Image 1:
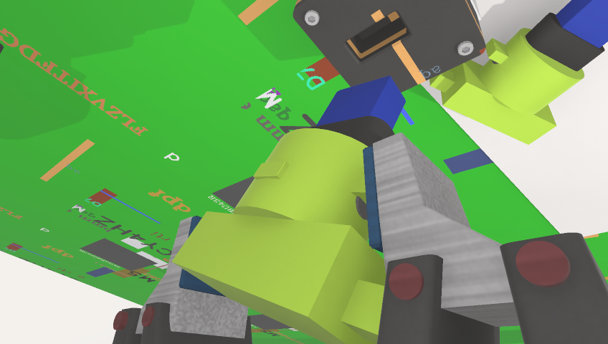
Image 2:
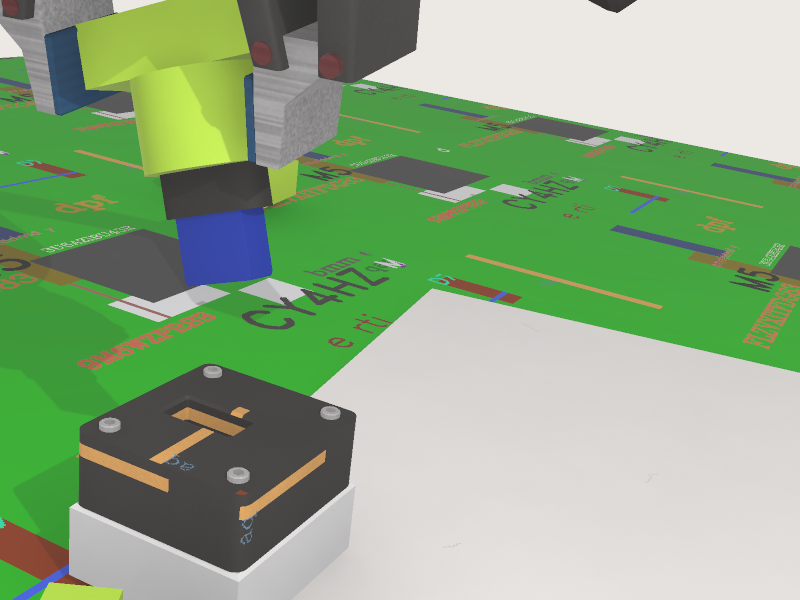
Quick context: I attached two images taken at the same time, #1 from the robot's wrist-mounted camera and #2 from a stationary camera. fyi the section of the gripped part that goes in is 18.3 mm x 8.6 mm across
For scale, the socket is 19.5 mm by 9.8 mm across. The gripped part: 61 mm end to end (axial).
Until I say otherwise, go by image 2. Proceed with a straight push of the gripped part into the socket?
Not yet. Swing the gripped part's back end 12° to the right and 16° nearer to the camera, pivoting on its tip. Move the gripped part 3.0 mm to the left and 2.2 mm nearer to the camera. Then slide it straight in.
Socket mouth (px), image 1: (376, 39)
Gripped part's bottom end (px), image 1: (370, 94)
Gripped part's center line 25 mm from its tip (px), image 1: (332, 164)
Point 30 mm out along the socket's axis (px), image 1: (374, 97)
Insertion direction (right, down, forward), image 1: [0.15, -0.78, 0.61]
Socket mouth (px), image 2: (208, 415)
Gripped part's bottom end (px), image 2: (229, 281)
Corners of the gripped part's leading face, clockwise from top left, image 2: (187, 286), (210, 281), (271, 275), (250, 280)
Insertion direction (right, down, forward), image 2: [-0.12, 0.93, 0.34]
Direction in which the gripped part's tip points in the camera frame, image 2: [0.13, 0.99, 0.10]
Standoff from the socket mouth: 33.0 mm
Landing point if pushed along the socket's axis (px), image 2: (221, 411)
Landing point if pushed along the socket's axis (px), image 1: (374, 29)
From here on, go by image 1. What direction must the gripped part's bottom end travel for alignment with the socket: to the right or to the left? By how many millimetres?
0.9 mm right
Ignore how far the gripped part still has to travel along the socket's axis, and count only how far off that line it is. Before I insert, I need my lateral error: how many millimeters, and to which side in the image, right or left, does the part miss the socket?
0.9 mm, left
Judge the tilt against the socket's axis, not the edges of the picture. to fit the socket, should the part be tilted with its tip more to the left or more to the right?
left
